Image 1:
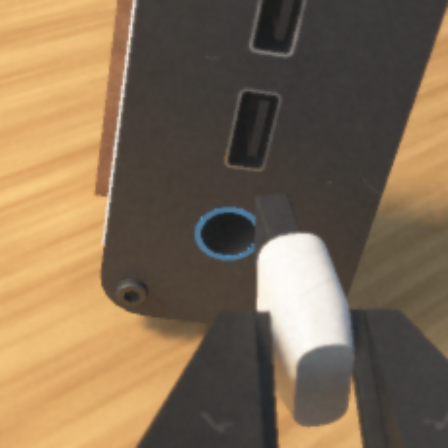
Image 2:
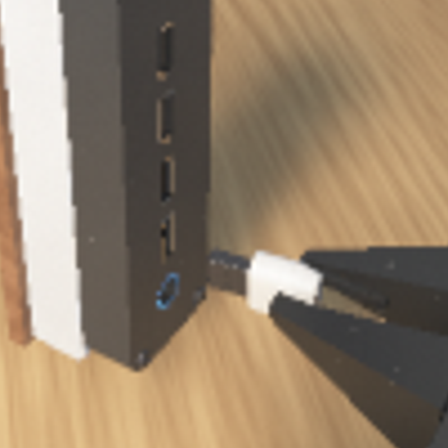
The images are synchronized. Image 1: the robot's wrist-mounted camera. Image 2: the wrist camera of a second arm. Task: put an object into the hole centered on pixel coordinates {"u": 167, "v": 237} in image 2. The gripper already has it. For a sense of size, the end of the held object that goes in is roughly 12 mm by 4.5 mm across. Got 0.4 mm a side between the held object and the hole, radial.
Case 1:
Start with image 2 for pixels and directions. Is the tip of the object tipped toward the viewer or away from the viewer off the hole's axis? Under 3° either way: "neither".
Toward
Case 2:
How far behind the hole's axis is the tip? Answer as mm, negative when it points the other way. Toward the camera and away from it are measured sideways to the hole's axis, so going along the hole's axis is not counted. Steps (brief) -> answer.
Image 2: tip at (211, 267), hole at (167, 237)
Image 1: tip at (270, 226), hole at (252, 131)
Let g be the gap along the axis, d the offset away from image 2's camera, and s the offset downward in image 2
s ≈ 2.9 mm
In image 2 it looks 13.9 mm out along the axis: 0.91 g + 0.42 d = 13.9
In image 1 it looks 1.8 mm across the axis (right is positive): 0.52 d - 0.86 s = 1.8
Solving: g = 11.5 mm, d = 8.3 mm
So: 8.3
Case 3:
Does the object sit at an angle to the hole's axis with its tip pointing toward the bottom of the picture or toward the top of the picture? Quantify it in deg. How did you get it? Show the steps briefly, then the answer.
Tip at (211, 267)
20 mm back along its center line: (282, 288)
If it were straight, that would be at (277, 296)
The difference has a component of 9.4 px toward the top of the picture
At about 3.85 px/mm, that's 9.4 / 3.85 = 2.4 mm
Its back end leans asin(2.4 / 20) = 7° that way, so its tip points toward the bottom of the picture
So: 7° down
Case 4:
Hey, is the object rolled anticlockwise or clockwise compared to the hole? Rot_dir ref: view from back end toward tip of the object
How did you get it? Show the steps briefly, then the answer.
Across its tip, its midline runs from (208, 274) to (214, 261)
Matched to the hole, that would run from (208, 272) to (214, 262)
So it's rolled about 11° anticlockwise
So: Anticlockwise
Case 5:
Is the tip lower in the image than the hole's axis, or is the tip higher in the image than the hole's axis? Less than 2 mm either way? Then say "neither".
Lower
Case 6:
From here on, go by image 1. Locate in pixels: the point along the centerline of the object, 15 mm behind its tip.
(294, 301)
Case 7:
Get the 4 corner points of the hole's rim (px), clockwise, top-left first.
(242, 90), (279, 96), (261, 169), (226, 164)
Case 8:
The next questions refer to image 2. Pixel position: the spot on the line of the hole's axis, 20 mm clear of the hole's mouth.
(232, 264)
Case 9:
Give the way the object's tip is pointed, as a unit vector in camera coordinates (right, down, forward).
[-0.90, -0.21, 0.38]
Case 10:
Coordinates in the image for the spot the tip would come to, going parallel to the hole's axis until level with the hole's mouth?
(175, 252)
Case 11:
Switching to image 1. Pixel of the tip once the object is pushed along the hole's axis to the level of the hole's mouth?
(266, 179)
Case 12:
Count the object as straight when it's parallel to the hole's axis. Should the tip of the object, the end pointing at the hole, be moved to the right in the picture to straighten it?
Yes
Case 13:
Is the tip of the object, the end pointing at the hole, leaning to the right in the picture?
No
